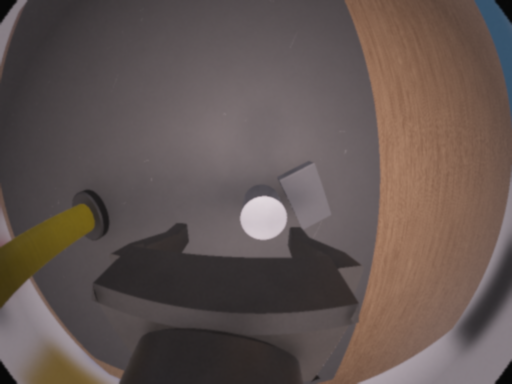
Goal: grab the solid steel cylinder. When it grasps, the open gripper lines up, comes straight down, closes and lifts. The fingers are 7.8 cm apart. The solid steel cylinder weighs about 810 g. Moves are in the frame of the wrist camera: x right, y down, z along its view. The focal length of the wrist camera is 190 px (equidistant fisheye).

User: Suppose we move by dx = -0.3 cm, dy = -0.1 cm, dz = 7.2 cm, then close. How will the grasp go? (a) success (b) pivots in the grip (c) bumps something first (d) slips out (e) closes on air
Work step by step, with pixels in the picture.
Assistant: Open fingertips: (206, 219) and (275, 221)
Their height above the table: 4.0 cm
Way in: a finger hits the solid steel cylinder at (281, 231).
Answer: c

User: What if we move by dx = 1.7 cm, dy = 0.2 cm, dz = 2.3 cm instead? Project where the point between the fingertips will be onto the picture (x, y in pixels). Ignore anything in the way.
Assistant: (259, 232)

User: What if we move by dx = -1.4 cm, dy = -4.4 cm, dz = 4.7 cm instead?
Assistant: (227, 181)

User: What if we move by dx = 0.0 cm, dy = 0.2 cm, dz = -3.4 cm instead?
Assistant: (232, 252)

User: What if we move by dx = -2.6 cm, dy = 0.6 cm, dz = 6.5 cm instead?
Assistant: (219, 227)

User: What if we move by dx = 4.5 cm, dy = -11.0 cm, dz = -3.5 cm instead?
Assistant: (303, 75)

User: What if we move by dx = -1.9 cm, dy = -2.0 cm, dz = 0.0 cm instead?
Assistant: (212, 209)

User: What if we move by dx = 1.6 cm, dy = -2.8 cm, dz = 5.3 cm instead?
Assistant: (258, 197)

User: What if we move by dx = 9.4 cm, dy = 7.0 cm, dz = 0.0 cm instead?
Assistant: (343, 304)
